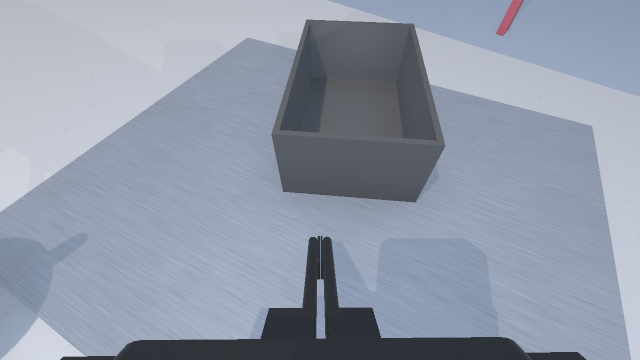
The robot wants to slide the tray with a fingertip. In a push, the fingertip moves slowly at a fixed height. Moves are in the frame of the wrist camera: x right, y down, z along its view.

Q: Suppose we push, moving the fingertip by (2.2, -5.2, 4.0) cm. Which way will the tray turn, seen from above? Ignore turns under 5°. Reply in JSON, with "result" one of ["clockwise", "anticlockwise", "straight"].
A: {"result": "straight"}
